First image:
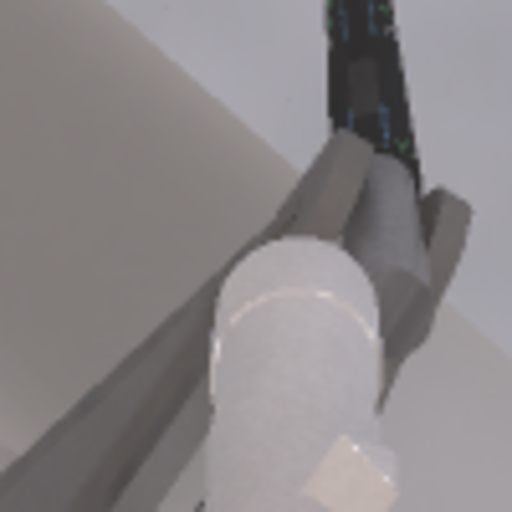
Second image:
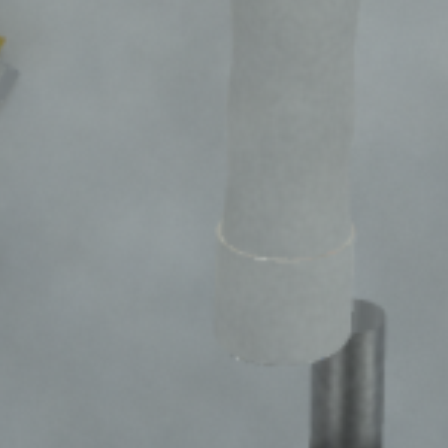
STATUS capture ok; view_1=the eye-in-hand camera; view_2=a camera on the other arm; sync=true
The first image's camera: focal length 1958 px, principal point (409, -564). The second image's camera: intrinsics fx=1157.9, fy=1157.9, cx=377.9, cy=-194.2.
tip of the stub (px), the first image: (389, 313)
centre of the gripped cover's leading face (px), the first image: (297, 317)
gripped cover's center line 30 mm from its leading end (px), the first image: (293, 500)
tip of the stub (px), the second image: (349, 315)
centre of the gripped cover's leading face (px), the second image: (282, 330)
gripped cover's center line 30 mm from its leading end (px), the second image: (293, 44)
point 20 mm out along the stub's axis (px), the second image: (353, 130)
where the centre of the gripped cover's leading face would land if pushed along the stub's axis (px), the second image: (282, 334)
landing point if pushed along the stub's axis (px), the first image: (297, 315)
